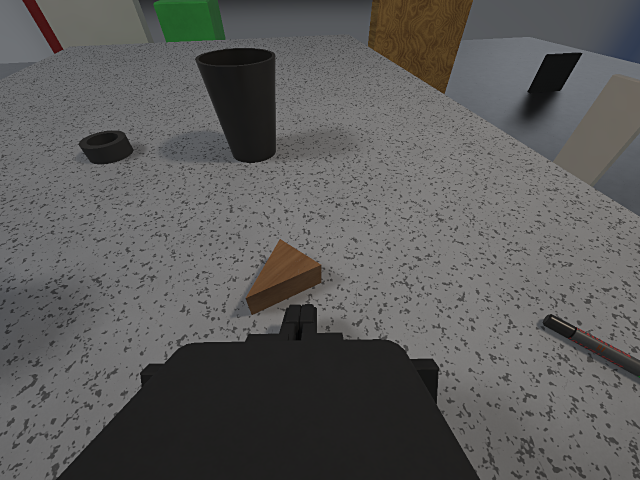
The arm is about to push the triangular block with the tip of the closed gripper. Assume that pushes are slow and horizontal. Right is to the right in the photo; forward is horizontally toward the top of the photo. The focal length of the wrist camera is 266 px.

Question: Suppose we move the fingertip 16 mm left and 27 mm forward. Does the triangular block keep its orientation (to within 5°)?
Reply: No.

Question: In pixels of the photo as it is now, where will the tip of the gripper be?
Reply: (279, 278)

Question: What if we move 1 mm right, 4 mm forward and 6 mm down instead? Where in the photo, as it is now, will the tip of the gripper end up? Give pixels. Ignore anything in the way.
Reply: (304, 315)

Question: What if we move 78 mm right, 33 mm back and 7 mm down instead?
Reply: (451, 382)

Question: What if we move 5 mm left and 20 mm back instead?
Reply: (291, 351)
